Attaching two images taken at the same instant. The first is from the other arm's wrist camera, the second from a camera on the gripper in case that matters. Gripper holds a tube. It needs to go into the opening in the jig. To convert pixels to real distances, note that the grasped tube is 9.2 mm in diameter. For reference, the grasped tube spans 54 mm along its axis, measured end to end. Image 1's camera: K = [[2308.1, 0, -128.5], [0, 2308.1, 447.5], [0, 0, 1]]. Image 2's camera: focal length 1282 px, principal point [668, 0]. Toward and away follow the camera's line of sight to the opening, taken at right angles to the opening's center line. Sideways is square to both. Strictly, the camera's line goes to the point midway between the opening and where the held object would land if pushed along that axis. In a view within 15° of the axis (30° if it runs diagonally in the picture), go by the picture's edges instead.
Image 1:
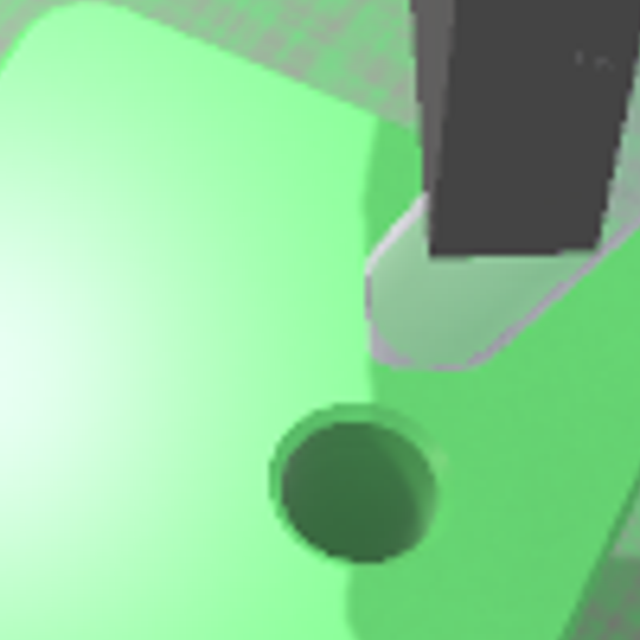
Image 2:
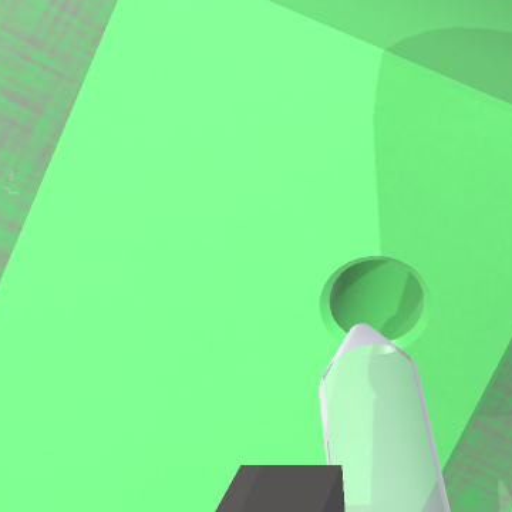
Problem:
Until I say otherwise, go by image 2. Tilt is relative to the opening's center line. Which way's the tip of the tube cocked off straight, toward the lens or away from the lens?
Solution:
Toward
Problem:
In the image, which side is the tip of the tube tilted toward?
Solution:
Left
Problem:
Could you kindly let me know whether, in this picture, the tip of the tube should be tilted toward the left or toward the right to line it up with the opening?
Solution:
The tip should be tilted toward the right.
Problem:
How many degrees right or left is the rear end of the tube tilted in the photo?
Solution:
13° right.
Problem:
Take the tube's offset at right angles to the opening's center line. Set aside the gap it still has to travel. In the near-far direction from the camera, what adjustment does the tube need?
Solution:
Move it farther from the camera.
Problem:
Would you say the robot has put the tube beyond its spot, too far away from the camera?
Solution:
No
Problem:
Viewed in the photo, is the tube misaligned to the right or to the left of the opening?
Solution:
Left
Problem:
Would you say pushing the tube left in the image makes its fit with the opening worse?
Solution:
Yes
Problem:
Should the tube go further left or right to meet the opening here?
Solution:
right
